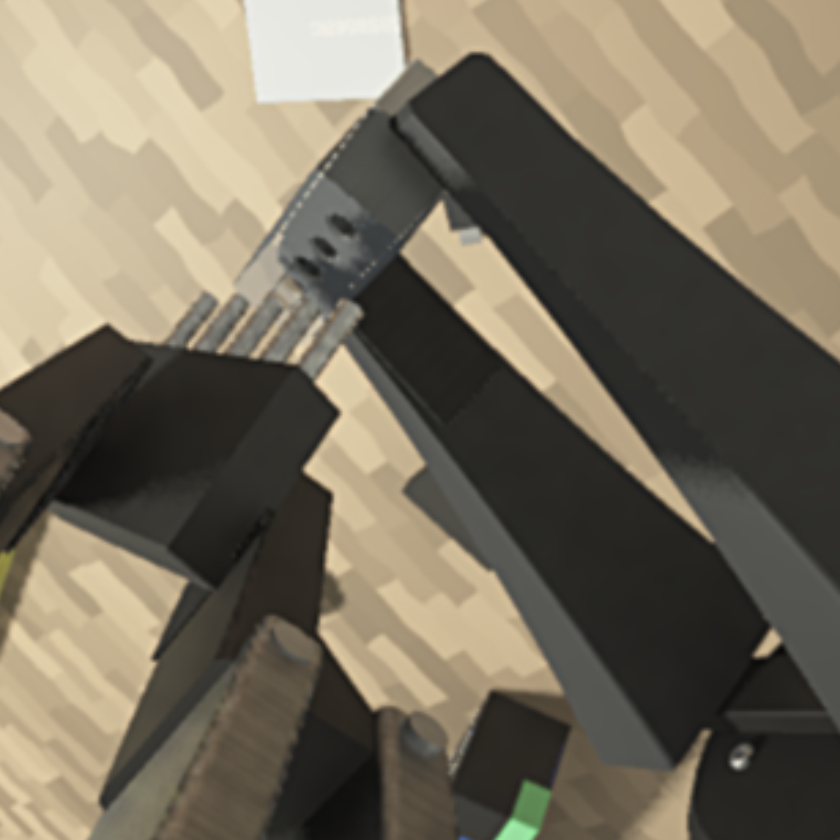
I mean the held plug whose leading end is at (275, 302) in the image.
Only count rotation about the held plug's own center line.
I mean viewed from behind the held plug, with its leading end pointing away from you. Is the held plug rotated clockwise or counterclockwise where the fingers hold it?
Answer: Clockwise
